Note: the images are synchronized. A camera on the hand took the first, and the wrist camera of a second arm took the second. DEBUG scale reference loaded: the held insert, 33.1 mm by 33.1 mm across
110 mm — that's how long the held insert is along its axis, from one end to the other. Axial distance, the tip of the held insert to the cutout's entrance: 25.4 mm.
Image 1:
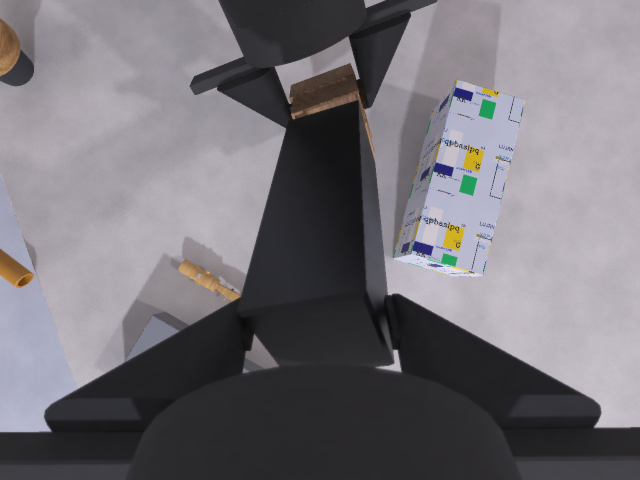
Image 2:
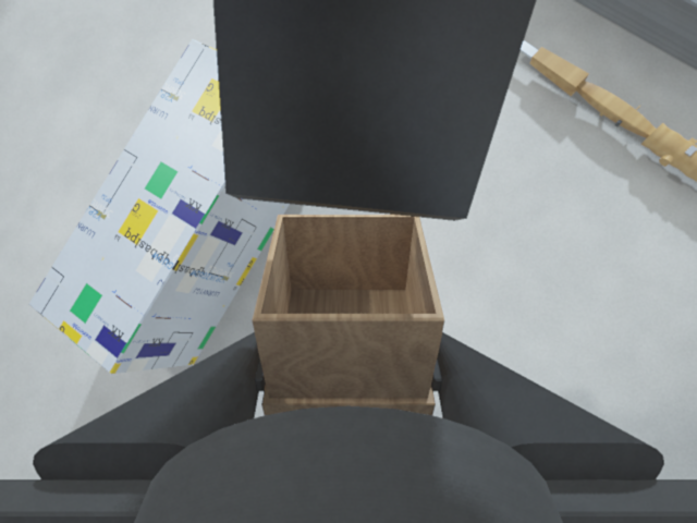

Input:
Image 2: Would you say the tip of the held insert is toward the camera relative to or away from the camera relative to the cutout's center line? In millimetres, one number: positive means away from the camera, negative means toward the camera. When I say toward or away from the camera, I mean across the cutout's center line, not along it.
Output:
-7
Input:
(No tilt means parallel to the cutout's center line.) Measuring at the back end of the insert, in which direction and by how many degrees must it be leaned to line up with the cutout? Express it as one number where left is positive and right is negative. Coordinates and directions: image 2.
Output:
+6.4°
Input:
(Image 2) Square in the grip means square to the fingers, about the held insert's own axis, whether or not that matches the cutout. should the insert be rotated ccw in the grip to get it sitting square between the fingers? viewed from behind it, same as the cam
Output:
no
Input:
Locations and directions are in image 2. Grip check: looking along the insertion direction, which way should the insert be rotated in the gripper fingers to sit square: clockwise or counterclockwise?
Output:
Clockwise
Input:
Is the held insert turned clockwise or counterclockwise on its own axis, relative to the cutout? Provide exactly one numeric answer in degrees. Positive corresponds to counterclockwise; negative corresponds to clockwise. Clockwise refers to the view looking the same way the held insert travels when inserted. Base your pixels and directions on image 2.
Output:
-0.6
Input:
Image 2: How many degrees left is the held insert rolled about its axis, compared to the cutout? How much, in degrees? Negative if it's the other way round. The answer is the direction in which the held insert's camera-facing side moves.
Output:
+0.6
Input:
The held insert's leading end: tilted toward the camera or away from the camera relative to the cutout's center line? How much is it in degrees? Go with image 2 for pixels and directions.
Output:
toward, 4.1°
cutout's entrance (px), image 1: x=334, y=134
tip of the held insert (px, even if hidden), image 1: x=333, y=141
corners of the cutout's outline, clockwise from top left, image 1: x=294, y=115, x=355, y=93, x=372, y=152, x=315, y=170
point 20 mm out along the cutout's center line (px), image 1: x=336, y=149
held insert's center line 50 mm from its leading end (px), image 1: x=329, y=204
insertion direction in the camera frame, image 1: [-0.03, -0.60, 0.80]
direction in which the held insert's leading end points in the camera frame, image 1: [0.06, -0.67, 0.74]
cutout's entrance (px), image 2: x=348, y=258
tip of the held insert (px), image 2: x=348, y=167
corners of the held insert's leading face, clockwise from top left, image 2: x=272, y=129, x=423, y=146, x=454, y=221, x=237, y=198
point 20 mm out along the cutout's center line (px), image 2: x=348, y=177
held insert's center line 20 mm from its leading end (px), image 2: x=363, y=35
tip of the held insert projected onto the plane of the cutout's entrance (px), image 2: x=348, y=278
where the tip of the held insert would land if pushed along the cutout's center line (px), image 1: x=330, y=123
